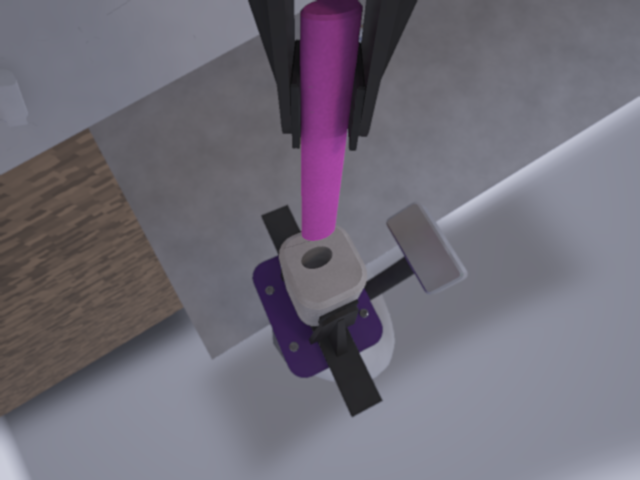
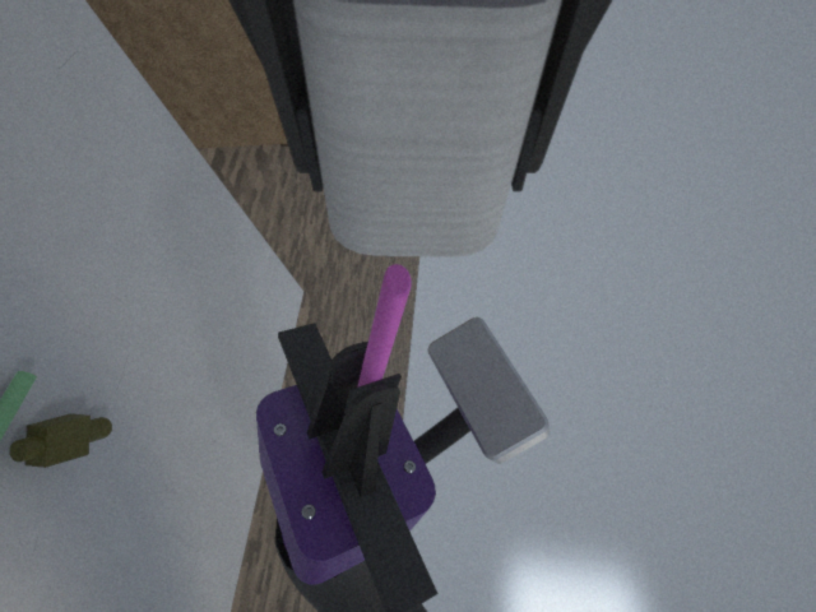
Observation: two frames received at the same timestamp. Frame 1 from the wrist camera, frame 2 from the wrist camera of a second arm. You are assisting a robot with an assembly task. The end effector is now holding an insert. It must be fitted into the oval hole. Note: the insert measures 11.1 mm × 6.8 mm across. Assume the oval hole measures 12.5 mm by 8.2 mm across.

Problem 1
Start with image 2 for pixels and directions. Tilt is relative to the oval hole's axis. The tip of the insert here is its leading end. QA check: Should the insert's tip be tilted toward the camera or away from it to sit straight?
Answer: The tip should be tilted 6° toward the camera.
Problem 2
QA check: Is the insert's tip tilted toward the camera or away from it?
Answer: The tip is tilted 6° away from the camera.
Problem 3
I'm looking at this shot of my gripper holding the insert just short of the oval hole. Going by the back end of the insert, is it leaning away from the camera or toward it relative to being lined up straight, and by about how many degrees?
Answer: Toward the camera, 6°
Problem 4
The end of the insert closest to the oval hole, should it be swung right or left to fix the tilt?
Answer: It should be swung left.
